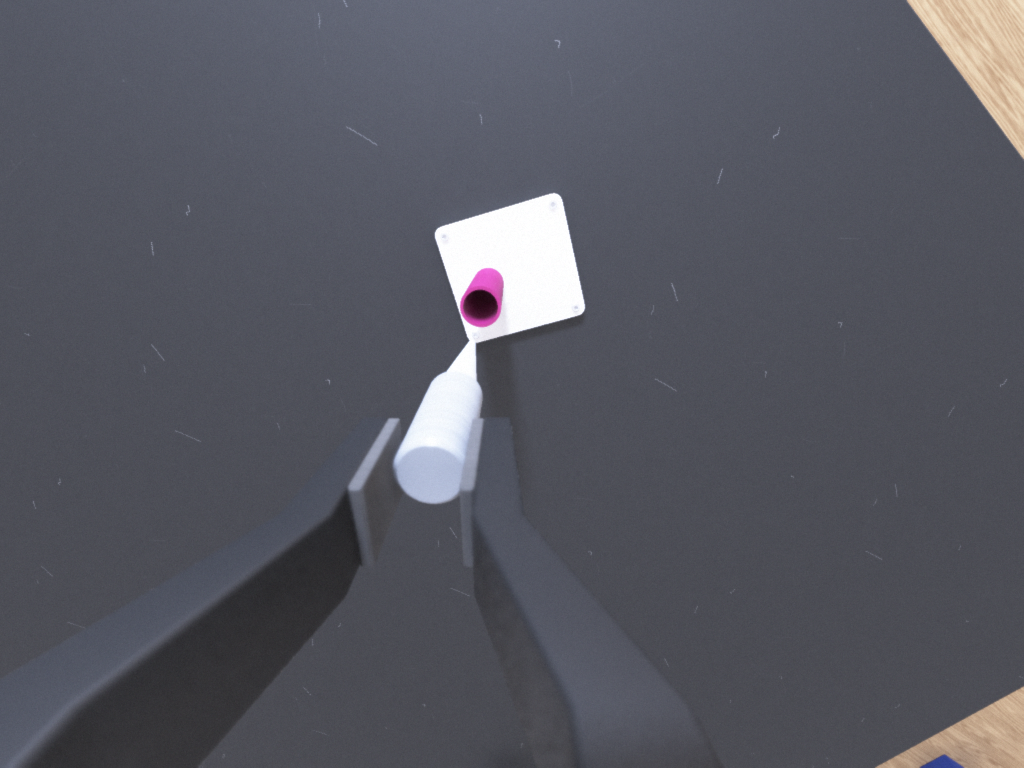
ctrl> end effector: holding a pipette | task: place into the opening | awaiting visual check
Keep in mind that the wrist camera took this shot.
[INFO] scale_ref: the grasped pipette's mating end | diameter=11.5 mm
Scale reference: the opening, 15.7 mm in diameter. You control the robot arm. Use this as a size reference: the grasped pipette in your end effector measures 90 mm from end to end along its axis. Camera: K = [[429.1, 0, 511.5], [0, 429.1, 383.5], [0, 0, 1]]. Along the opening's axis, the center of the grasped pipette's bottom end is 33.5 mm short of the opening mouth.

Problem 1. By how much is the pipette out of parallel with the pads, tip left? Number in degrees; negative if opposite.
0
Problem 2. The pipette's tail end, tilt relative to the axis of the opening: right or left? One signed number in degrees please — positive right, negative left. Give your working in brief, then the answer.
Tip at (472, 342)
50 mm back along its center line: (456, 392)
If it were straight, that would be at (456, 393)
The difference has a component of 0.1 px left
At about 3.62 px/mm, that's 0.1 / 3.62 = 0.0 mm
Its tail end leans asin(0.0 / 50) = 0° that way
Answer: 0
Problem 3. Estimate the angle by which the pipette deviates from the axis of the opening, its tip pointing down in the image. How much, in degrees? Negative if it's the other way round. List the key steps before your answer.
Tip at (472, 342)
50 mm back along its center line: (456, 392)
If it were straight, that would be at (456, 393)
The difference has a component of 0.6 px up in the image
At about 3.35 px/mm, that's 0.6 / 3.35 = 0.2 mm
Its tail end leans asin(0.2 / 50) = 0° that way
Answer: 0
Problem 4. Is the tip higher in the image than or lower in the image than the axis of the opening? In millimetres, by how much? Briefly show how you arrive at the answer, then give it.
Tip at (472, 342), opening at (480, 307)
Gap along the axis ≈ 33.5 mm
Pushed straight in, it lands at (478, 322)
Its miss has a component of 15.1 px down in the image
Scale that way ≈ 2.18 px/mm
Offset = 15.1 / 2.18 = 6.9 mm
Answer: 6.9 mm lower
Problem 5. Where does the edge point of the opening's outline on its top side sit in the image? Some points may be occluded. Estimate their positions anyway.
(480, 289)
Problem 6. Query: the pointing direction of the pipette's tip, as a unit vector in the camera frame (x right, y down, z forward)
[0.00, -0.37, 0.93]
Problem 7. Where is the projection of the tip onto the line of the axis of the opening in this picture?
(474, 324)
